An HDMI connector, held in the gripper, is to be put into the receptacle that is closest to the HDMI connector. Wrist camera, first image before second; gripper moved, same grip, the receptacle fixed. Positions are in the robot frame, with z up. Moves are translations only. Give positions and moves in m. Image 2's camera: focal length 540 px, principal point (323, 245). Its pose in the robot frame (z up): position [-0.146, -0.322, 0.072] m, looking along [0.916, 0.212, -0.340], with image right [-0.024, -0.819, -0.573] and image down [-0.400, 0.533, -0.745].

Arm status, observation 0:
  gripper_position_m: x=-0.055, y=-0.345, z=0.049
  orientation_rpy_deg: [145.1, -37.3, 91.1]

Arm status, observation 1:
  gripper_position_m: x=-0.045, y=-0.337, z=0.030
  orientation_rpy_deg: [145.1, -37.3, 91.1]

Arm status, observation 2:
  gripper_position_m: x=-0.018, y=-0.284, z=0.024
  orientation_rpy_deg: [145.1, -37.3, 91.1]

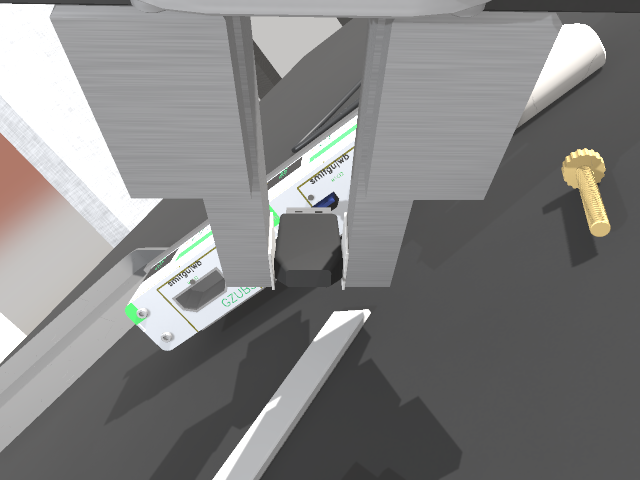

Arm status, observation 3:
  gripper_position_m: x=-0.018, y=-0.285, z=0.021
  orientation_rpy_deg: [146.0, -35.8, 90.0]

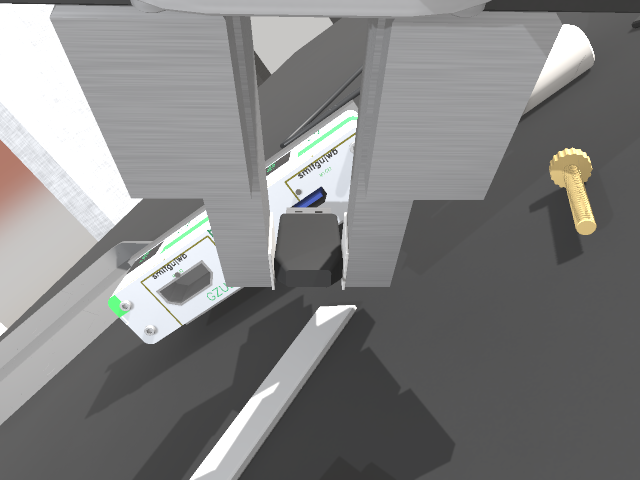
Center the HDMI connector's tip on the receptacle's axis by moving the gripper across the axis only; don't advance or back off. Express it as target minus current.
x=0.000, y=0.000, z=0.000
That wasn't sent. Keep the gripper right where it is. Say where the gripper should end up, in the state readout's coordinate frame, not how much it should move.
x=-0.018, y=-0.285, z=0.021
